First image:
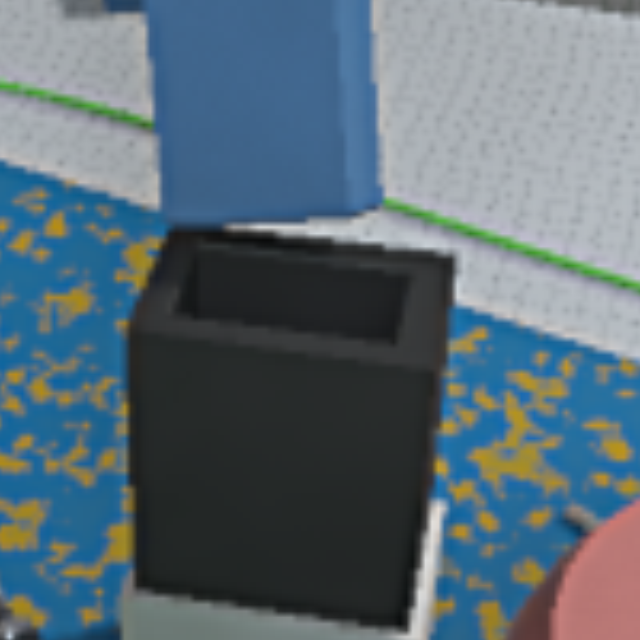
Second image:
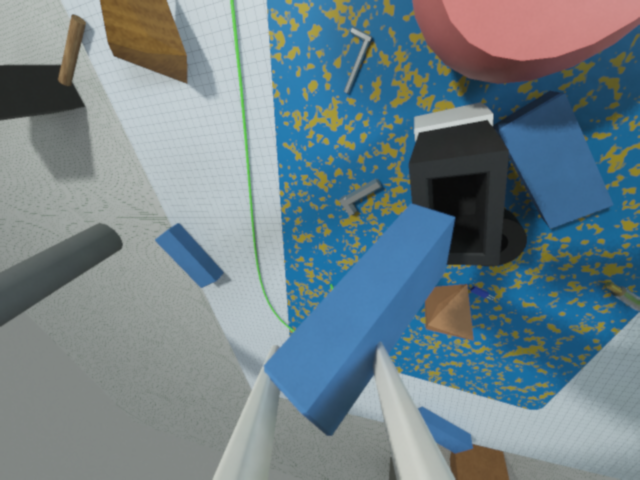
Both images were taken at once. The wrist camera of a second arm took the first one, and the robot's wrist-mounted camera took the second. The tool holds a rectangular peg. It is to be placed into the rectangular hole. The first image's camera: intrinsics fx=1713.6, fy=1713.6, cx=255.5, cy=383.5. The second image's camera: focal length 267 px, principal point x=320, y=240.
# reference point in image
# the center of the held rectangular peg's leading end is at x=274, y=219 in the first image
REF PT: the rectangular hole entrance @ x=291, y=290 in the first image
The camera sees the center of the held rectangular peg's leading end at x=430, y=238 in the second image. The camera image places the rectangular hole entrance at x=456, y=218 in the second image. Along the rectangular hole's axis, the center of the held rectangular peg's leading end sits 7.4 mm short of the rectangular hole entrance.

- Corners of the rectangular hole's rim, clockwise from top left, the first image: x=198, y=243, x=409, y=269, x=392, y=341, x=169, y=312
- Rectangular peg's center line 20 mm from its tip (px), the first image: x=265, y=105
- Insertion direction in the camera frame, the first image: [-0.02, 0.79, 0.61]
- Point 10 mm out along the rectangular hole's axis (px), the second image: x=457, y=229
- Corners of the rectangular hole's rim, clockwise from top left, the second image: x=427, y=180, x=487, y=173, x=483, y=254, x=431, y=254
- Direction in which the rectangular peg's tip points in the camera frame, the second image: [0.66, -0.63, 0.41]
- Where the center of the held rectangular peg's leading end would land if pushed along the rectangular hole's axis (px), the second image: x=430, y=229
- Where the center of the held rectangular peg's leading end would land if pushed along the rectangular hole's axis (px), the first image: x=273, y=253
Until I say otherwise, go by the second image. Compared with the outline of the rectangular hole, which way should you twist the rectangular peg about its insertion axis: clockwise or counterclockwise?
Twist it counterclockwise.
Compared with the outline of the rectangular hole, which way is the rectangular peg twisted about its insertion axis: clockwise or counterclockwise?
It's twisted clockwise.
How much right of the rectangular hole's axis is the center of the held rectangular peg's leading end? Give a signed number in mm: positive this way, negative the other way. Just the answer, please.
-11
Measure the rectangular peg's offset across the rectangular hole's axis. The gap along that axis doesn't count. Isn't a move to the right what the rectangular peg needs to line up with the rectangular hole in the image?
Yes
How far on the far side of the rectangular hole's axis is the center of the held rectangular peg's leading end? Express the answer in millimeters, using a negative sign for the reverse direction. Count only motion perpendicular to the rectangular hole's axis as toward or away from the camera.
6
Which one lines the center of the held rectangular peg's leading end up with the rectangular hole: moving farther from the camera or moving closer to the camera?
Closer
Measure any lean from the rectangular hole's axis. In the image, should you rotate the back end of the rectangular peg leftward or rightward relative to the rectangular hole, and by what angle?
Rightward, 25.2°
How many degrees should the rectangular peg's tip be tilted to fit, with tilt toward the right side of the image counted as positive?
-25.2°
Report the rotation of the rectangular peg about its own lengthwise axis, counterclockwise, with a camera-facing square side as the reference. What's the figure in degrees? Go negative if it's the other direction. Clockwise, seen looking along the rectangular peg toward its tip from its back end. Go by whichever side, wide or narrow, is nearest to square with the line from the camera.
20.7
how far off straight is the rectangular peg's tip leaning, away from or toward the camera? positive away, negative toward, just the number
-12.0°
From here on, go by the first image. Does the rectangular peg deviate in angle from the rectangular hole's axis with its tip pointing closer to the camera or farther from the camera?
Closer
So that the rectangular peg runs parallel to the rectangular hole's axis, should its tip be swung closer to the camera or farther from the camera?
Farther
